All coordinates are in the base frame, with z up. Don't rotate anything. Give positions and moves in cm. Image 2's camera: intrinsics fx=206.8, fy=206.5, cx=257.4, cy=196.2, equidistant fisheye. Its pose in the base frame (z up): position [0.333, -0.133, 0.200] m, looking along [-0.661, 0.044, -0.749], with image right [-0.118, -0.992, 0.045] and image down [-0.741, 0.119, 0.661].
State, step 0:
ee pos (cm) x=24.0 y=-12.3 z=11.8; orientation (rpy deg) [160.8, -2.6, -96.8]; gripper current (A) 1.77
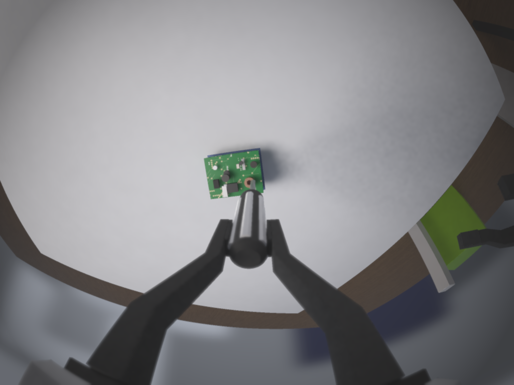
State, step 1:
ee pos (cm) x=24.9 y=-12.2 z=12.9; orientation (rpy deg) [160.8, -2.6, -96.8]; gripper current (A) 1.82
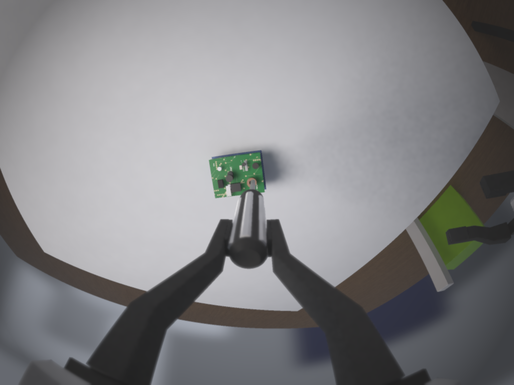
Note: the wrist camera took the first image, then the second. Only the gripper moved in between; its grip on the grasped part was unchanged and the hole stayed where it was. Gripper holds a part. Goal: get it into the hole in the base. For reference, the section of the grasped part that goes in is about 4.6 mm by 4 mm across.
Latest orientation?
[160.8, -2.6, -96.8]
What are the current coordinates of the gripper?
x=24.9 y=-12.2 z=12.9
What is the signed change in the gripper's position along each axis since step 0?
x=0.9 y=0.1 z=1.1
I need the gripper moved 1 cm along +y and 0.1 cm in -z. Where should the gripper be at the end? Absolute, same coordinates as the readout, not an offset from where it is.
x=24.9 y=-11.2 z=12.8
